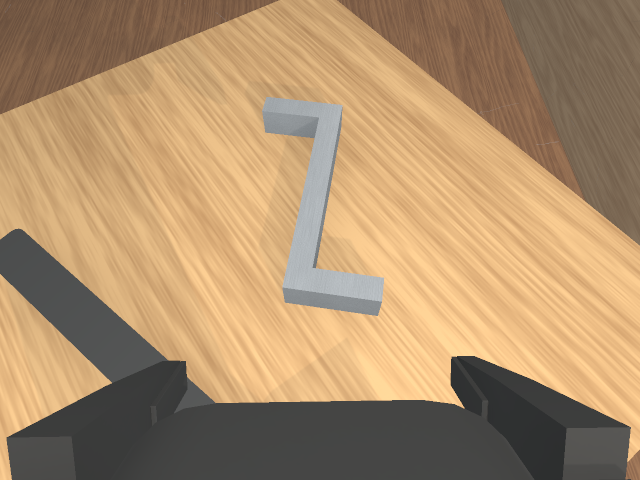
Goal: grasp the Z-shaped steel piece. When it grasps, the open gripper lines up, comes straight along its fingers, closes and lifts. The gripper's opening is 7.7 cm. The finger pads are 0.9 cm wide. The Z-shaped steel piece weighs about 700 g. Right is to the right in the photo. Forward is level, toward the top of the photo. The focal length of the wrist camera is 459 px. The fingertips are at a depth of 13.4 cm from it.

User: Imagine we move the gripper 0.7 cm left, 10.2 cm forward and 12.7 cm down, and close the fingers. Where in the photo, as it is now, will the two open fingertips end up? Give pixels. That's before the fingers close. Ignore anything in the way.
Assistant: (249, 265) and (368, 263)

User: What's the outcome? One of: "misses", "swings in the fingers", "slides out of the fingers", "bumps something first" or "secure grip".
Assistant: bumps something first

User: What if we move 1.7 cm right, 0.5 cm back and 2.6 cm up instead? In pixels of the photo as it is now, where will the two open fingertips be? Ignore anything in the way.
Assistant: (226, 366) and (549, 361)

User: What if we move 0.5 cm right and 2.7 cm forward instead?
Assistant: (215, 290) and (454, 286)
